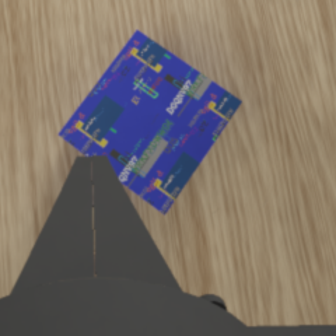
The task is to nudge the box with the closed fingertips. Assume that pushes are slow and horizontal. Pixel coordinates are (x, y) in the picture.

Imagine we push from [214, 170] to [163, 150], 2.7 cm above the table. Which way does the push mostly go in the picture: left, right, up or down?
left

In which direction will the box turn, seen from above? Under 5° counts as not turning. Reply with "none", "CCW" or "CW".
CW
